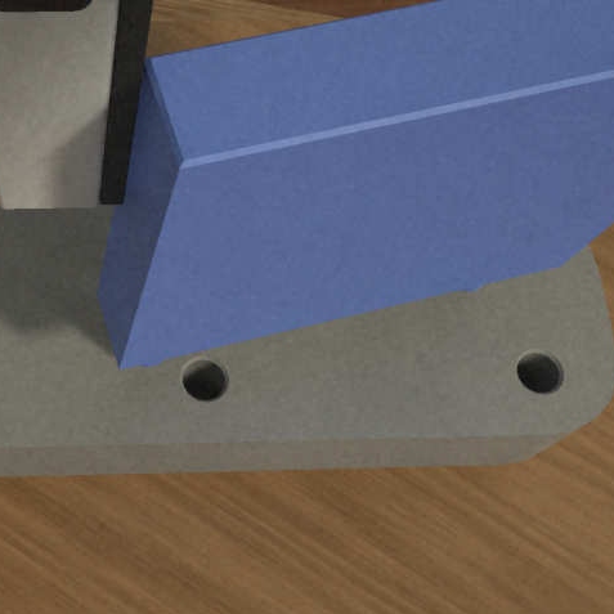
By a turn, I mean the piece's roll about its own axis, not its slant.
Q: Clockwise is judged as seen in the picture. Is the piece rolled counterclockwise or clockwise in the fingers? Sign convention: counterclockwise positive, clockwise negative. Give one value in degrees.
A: +12.9
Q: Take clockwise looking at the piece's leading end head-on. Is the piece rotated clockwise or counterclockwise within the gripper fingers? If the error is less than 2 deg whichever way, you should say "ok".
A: Clockwise
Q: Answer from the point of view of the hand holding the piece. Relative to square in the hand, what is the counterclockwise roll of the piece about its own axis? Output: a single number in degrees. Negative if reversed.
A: +12.9
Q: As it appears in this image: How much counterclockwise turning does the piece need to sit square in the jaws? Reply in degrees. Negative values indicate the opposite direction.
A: -12.9
